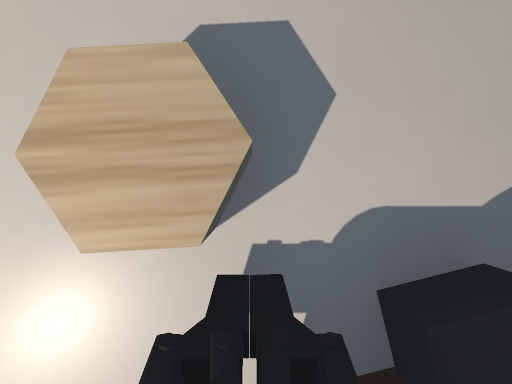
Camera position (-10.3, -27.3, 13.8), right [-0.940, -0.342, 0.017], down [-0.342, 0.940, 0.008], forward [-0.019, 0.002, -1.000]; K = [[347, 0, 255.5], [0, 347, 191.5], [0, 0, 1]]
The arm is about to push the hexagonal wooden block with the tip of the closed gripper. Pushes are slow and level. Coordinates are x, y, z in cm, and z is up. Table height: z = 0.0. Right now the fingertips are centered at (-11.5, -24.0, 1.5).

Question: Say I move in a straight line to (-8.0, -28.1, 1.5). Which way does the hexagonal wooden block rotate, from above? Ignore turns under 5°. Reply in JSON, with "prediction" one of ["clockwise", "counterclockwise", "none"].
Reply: {"prediction": "counterclockwise"}
